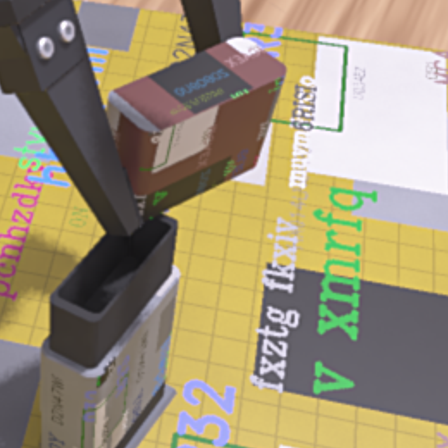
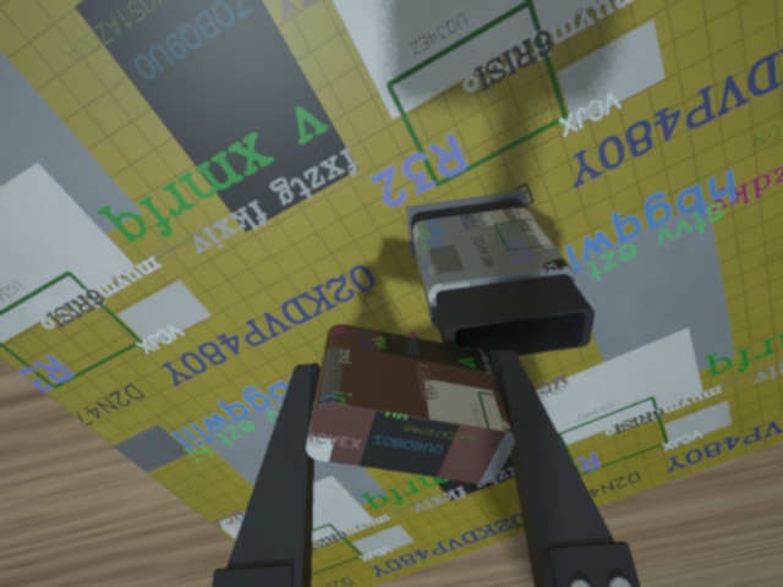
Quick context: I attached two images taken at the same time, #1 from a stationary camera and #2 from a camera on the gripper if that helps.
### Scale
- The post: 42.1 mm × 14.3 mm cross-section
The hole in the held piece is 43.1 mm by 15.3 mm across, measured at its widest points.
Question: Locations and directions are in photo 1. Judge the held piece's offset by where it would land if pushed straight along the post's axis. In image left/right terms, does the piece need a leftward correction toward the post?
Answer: Yes
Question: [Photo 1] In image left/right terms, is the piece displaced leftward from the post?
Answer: No
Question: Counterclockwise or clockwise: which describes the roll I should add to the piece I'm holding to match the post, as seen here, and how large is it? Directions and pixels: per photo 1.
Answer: Counterclockwise, 21°.
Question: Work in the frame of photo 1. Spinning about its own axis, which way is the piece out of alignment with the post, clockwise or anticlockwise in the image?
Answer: It's out clockwise.
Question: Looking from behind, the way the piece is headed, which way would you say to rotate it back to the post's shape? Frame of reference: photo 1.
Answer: Counterclockwise.
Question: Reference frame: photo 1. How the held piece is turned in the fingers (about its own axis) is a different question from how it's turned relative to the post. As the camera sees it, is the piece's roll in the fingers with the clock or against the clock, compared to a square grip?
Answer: with the clock
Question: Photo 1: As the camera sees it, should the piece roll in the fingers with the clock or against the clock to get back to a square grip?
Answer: against the clock
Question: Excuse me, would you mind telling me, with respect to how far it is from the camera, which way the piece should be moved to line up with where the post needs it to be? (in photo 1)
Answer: Nearer the camera
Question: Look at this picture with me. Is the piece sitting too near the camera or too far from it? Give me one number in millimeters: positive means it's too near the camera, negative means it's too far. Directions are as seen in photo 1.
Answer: -31 mm
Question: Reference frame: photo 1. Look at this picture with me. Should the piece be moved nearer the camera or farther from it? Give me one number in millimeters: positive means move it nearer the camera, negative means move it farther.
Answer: +31 mm
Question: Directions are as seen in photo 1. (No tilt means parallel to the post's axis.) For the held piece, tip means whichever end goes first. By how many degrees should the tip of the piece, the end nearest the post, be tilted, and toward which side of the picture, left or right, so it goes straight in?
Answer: 5° to the right
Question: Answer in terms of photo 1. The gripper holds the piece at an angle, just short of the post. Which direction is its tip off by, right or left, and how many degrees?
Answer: Left, 5 degrees
